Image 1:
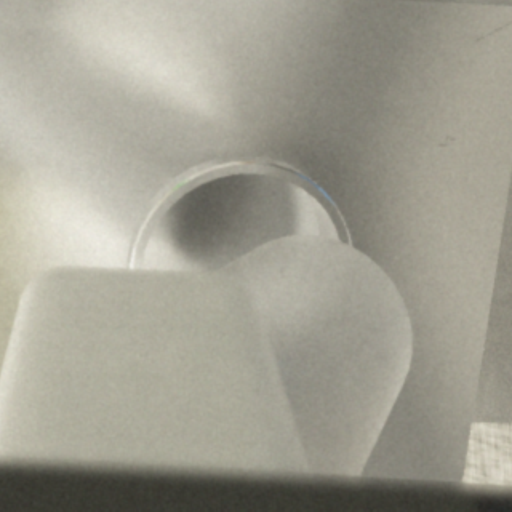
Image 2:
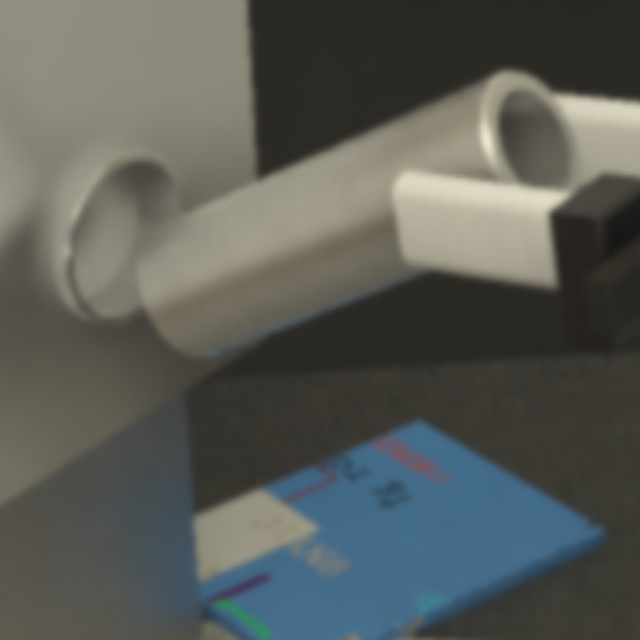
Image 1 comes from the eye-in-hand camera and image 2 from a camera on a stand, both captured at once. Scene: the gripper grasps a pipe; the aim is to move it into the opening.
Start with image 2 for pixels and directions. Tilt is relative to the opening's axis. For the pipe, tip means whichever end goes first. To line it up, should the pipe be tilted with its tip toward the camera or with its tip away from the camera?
Tilt it 11° with its tip toward the camera.
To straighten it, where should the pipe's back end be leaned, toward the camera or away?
It should be leaned away from the camera.
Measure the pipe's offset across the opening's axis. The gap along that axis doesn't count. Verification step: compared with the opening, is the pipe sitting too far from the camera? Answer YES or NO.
YES
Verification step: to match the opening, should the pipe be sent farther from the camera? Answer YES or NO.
NO
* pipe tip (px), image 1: (310, 332)
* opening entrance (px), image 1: (242, 271)
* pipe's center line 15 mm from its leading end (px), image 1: (288, 355)
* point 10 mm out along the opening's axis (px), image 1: (256, 293)
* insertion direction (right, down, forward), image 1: [-0.08, -0.20, 0.98]
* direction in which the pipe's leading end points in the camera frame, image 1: [0.43, 0.00, 0.90]
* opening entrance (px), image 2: (128, 239)
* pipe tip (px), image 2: (188, 290)
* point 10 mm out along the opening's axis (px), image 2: (160, 249)
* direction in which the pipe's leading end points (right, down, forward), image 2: [-0.67, 0.19, 0.71]
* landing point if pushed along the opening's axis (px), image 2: (124, 269)
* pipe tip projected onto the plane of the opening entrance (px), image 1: (277, 283)
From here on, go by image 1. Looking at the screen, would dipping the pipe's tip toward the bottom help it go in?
No
